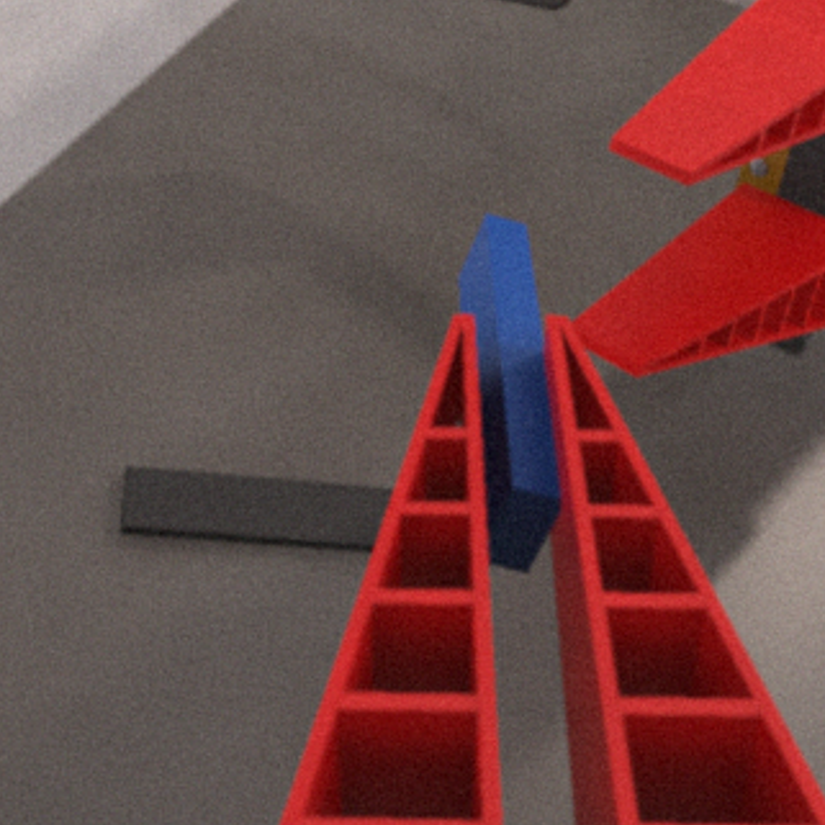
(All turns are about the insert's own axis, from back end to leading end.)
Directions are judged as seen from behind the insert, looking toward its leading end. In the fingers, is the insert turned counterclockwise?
No

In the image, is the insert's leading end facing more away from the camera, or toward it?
Away

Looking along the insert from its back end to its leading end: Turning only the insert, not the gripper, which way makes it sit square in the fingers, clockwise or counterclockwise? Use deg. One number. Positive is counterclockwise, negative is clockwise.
18
